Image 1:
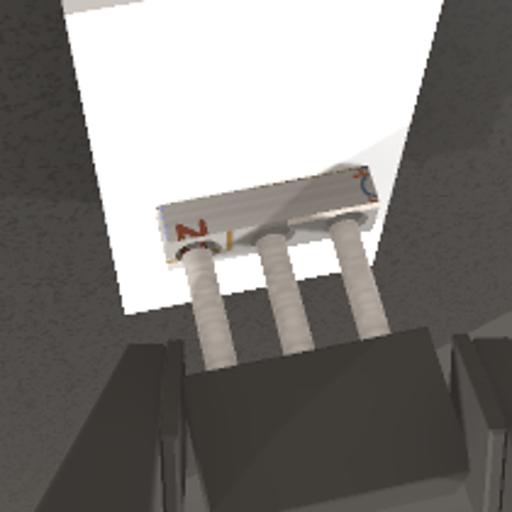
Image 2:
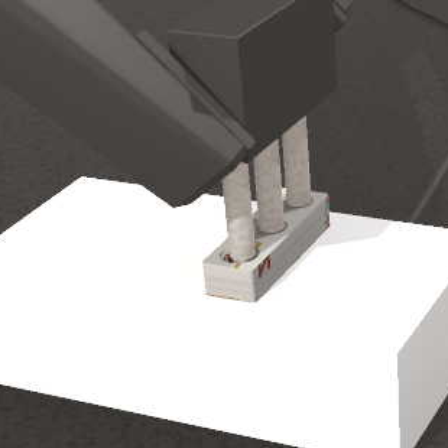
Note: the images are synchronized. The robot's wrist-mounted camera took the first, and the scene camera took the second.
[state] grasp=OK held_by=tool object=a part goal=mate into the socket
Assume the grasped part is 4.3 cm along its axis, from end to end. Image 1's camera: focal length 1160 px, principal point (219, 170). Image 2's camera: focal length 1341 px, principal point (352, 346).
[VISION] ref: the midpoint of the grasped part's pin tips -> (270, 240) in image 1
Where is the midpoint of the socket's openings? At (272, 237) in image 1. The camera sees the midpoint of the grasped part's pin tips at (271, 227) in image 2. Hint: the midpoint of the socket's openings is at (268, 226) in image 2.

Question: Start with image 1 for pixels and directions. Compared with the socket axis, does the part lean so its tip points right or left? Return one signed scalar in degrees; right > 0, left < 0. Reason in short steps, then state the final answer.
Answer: Tip at (270, 240)
30 mm back along its center line: (317, 420)
If it were straight, that would be at (317, 420)
The difference has a component of 0.0 px left
At about 6.79 px/mm, that's 0.0 / 6.79 = 0.0 mm
Its rear end leans asin(0.0 / 30) = 0° that way
Answer: 0
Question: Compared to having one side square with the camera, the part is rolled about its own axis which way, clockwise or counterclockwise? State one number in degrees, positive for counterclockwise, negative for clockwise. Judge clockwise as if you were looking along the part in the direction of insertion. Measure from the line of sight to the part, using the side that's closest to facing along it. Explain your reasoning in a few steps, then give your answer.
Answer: Across its tip, its midline runs from (183, 257) to (356, 224)
Square to the camera, that would run from (184, 263) to (356, 218)
So it's rolled about 9° clockwise
Answer: -9
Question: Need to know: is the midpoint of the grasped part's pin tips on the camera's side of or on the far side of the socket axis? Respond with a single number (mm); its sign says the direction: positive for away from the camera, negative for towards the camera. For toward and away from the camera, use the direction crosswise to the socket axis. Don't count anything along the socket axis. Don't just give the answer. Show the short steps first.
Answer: Image 1: tip at (270, 240), socket at (272, 237)
Image 2: tip at (271, 227), socket at (268, 226)
Let g be the gap along the axis, d the offset away from image 1's camera, and s the offset to the right in image 1
s ≈ -0.5 mm
In image 1 it looks 0.5 mm out along the axis: 0.91 g + 0.41 d = 0.5
In image 2 it looks 0.7 mm across the axis (right is positive): 0.94 d + 0.34 s = 0.7
Solving: g = 0.1 mm, d = 0.9 mm
Answer: 0.9
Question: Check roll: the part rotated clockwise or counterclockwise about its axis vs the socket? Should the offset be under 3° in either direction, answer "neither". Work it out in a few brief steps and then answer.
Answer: Across its tip, its midline runs from (183, 257) to (356, 224)
Matched to the socket, that would run from (183, 257) to (356, 223)
So it's rolled about 1° clockwise
Answer: neither
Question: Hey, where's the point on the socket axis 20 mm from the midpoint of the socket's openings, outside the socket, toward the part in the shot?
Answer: (303, 354)
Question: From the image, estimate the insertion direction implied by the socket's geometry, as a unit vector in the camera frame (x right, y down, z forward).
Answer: [-0.21, -0.85, 0.47]
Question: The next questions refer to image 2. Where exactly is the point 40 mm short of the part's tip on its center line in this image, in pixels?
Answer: (255, 19)
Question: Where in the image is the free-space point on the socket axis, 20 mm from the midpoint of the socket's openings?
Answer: (260, 127)
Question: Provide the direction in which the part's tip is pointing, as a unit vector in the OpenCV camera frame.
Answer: [0.04, 0.86, 0.51]
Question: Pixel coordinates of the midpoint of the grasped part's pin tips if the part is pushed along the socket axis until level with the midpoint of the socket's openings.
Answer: (272, 227)
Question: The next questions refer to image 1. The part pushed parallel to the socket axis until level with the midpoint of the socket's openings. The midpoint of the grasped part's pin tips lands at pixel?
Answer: (270, 239)
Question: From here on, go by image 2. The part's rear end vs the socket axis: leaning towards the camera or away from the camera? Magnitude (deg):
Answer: 0°
